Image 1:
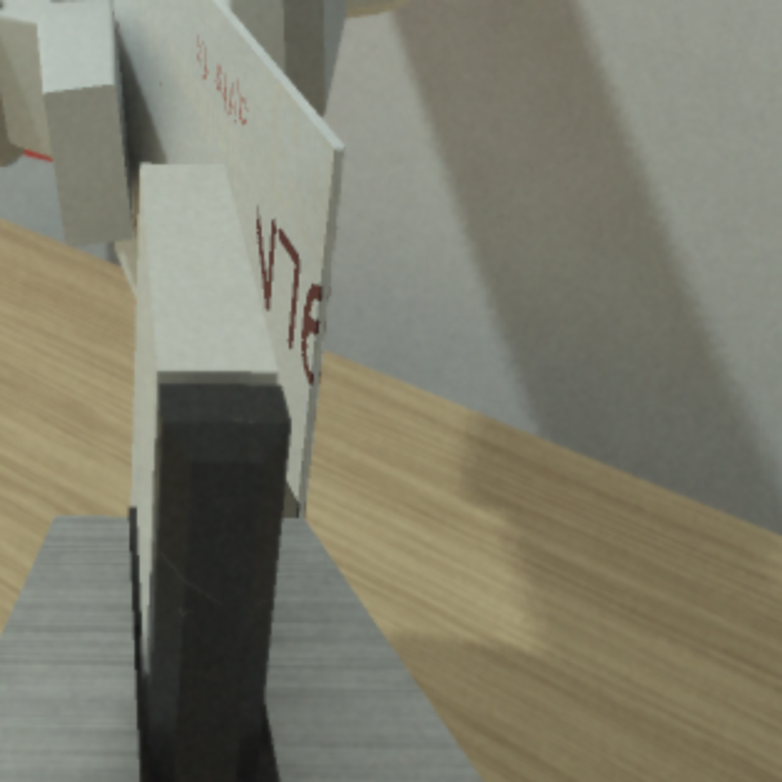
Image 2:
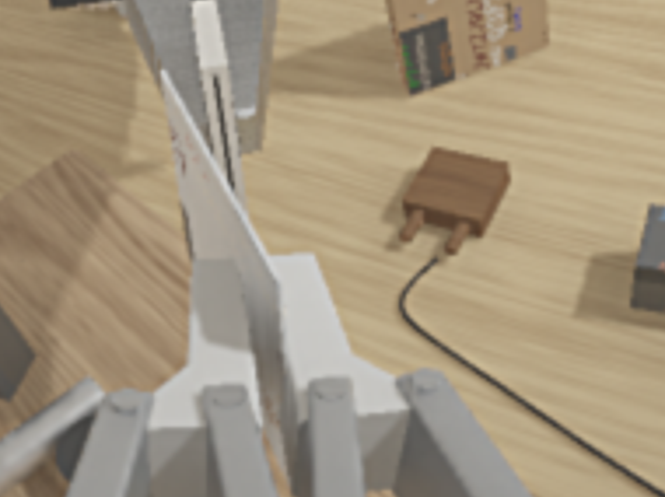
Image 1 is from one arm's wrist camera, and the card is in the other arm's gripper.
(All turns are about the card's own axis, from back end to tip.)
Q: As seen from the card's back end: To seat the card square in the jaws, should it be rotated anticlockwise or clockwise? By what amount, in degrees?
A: Clockwise, 6°
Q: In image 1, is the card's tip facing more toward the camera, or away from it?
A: Toward
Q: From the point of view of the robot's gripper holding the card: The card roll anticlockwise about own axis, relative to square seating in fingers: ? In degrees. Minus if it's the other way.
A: 6
